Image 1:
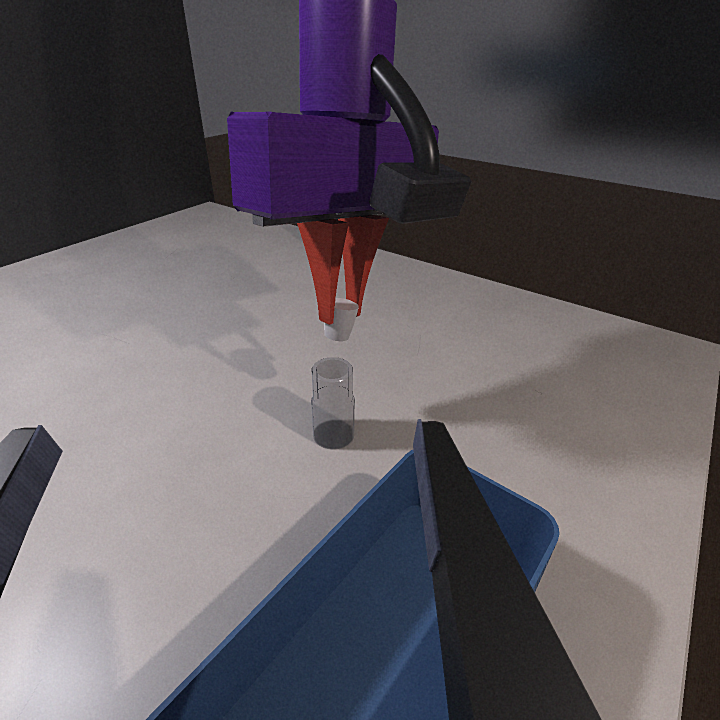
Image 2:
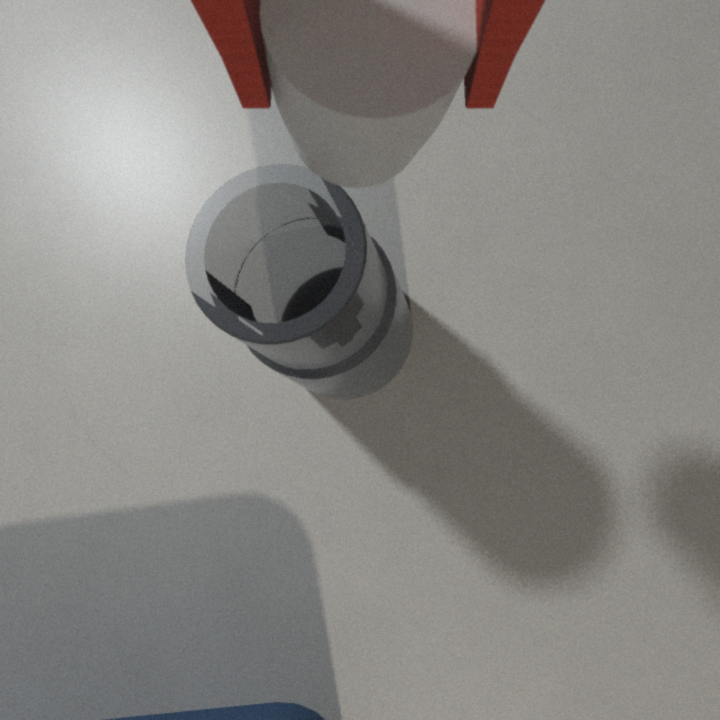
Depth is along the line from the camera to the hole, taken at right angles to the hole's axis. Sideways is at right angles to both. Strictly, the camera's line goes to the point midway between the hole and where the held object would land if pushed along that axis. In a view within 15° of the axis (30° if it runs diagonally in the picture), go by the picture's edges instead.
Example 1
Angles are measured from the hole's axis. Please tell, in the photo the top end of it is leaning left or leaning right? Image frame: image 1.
right
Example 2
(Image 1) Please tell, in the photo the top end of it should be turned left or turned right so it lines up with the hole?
left
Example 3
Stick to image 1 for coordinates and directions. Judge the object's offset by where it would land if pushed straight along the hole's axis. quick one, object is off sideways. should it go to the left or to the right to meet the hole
to the left
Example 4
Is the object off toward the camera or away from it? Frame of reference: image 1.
away
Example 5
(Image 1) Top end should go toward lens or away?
toward
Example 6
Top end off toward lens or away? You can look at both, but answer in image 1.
away
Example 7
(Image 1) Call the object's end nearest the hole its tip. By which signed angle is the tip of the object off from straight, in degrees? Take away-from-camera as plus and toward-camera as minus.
-9.0°
